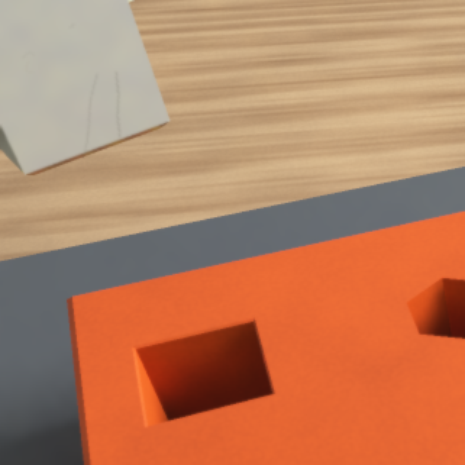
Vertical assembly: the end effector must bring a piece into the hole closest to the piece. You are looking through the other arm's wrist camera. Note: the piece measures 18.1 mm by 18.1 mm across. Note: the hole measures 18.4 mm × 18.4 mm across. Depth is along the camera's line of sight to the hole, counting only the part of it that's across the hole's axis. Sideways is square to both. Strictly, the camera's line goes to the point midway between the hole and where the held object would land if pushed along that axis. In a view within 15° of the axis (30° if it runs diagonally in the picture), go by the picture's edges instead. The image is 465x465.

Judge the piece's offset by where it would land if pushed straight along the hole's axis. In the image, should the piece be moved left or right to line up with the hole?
Right
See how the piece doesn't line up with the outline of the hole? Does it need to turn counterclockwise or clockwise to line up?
clockwise
